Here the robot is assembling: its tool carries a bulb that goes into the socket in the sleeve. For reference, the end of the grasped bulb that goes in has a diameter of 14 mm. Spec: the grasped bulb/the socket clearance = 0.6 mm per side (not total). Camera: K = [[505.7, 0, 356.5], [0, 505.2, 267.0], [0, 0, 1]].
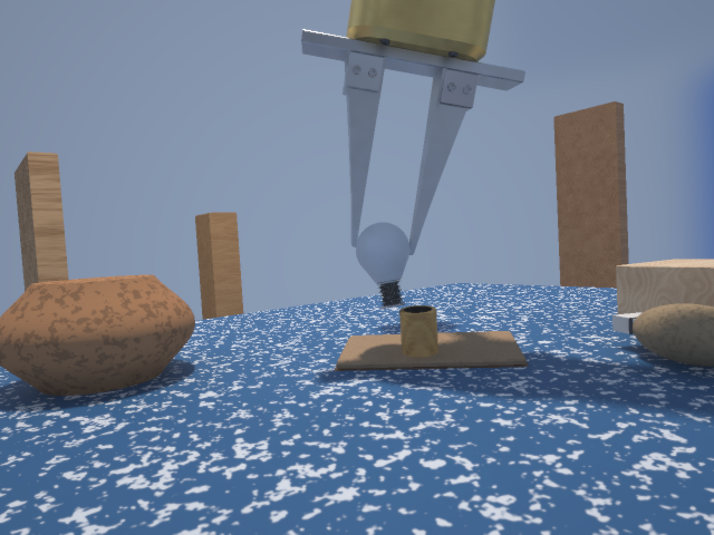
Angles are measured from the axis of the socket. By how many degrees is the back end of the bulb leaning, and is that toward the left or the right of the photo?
7°, toward the left.
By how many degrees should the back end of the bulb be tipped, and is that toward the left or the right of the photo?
7°, toward the right.
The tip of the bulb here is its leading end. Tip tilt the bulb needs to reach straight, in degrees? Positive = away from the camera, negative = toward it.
+11°
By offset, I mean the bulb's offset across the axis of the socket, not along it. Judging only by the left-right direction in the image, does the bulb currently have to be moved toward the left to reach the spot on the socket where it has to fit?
No
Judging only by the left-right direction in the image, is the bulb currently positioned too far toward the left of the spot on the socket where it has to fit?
Yes
